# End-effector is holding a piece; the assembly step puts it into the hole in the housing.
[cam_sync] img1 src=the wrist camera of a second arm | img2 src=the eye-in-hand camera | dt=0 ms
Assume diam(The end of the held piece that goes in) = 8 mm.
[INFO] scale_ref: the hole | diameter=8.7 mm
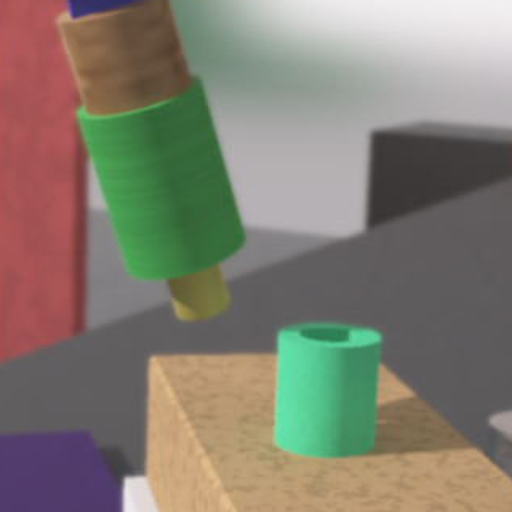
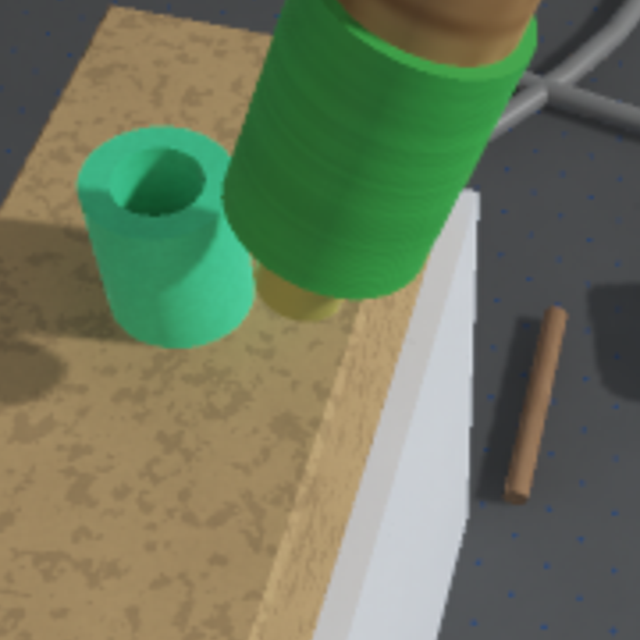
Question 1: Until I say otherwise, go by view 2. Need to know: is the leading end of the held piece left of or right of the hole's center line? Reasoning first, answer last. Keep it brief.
Tip at (297, 288), hole at (157, 181)
Gap along the axis ≈ 1.5 mm
Pushed straight in, it lands at (298, 299)
Its miss has a component of 118.4 px right
Scale that way ≈ 11.37 px/mm
Offset = 118.4 / 11.37 = 10.4 mm
Answer: Right
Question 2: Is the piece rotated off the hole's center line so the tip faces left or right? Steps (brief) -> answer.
Tip at (297, 288)
30 mm back along its center line: (412, 20)
If it were straight, that would be at (262, 7)
The difference has a component of 147.0 px right
At about 14.13 px/mm, that's 147.0 / 14.13 = 10.4 mm
Its upper end leans asin(10.4 / 30) = 20° that way, so its tip points left
Answer: Left
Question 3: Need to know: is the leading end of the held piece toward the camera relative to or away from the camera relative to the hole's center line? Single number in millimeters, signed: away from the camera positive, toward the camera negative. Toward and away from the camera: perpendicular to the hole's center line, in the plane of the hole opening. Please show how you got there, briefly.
View 2: tip at (297, 288), hole at (157, 181)
View 1: tip at (203, 309), hole at (329, 334)
Let g be the gap along the axis, d the offset away from view 2's camera, and s the offset to the right in view 2
s ≈ 10.4 mm
In view 2 it looks -10.8 mm out along the axis: 0.71 g + 0.7 d - 0.04 s = -10.8
In view 1 it looks 2.8 mm out along the axis: 0.97 g - 0.18 d - 0.15 s = 2.8
Solving: g = 1.5 mm, d = -16.3 mm
Answer: -16.3
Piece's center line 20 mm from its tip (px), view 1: (165, 181)
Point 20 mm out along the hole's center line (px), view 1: (337, 193)
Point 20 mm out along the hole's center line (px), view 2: (117, 3)
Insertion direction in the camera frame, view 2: [-0.09, 0.54, 0.84]
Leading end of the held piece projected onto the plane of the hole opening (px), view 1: (203, 318)
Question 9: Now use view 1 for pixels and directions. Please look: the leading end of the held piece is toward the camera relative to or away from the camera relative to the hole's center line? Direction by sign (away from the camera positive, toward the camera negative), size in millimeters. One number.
6.7
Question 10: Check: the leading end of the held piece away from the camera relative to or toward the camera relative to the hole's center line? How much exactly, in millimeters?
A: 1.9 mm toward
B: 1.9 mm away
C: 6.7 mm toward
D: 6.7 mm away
D
